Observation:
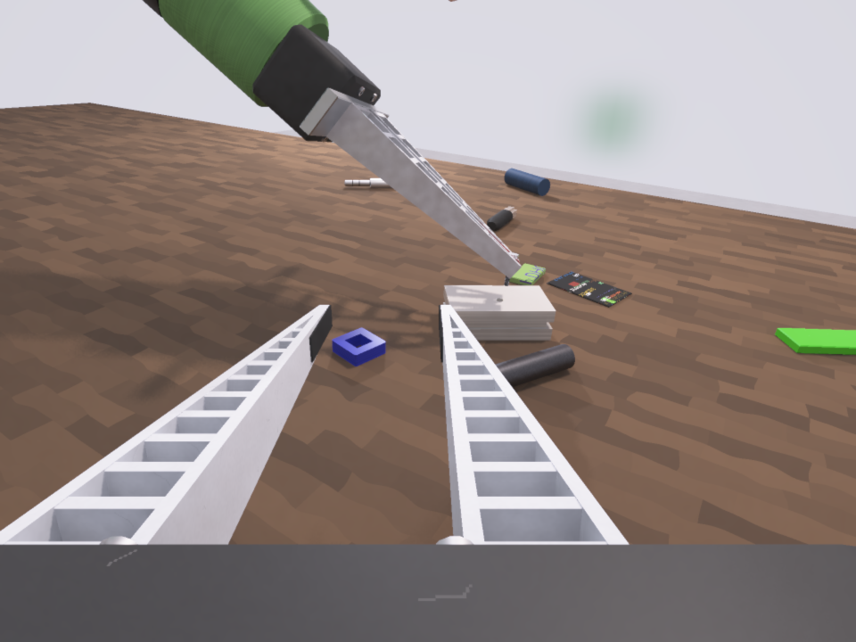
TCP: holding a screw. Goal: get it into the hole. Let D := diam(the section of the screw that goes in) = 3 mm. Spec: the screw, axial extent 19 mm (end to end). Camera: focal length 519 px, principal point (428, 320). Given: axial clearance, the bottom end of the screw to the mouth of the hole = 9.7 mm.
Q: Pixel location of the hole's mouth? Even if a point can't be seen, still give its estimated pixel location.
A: (499, 300)
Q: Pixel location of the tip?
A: (506, 285)
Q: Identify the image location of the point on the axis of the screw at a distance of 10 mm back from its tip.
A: (509, 269)
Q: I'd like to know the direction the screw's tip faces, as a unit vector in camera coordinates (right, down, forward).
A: [-0.15, 0.93, 0.32]
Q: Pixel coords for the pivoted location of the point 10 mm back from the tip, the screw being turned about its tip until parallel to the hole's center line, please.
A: (508, 270)
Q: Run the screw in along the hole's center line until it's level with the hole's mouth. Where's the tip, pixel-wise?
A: (504, 300)
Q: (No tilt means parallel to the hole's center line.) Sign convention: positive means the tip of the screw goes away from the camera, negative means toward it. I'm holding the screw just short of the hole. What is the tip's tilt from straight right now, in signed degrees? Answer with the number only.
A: -10
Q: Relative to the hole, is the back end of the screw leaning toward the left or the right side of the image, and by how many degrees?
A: Toward the right side, 4 degrees
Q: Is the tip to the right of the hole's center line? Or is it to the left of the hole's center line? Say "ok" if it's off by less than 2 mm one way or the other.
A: Right
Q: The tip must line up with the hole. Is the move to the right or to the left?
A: Left
